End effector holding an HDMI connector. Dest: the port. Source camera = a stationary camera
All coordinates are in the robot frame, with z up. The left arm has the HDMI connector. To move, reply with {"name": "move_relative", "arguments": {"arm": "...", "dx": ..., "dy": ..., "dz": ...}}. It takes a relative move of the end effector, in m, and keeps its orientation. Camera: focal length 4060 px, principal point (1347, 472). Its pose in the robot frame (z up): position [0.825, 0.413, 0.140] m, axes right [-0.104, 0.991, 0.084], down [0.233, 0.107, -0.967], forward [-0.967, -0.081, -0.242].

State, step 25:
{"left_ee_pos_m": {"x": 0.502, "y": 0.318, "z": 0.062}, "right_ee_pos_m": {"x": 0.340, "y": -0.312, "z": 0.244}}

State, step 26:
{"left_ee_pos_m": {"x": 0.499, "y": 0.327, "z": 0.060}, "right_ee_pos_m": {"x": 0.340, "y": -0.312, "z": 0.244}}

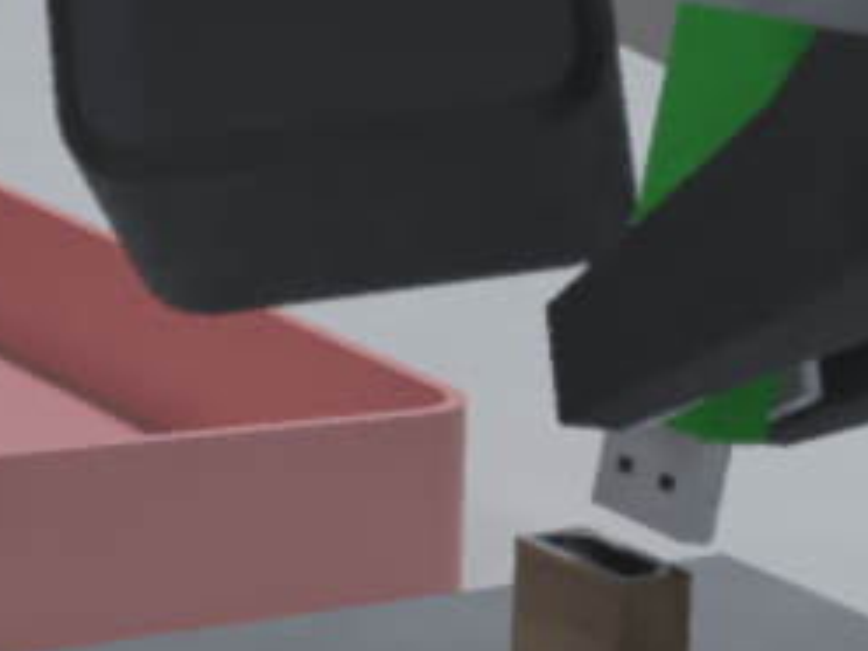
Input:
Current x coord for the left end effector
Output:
0.499 m
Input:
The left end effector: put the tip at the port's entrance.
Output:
{"name": "move_relative", "arguments": {"arm": "left", "dx": -0.002, "dy": -0.005, "dz": -0.004}}
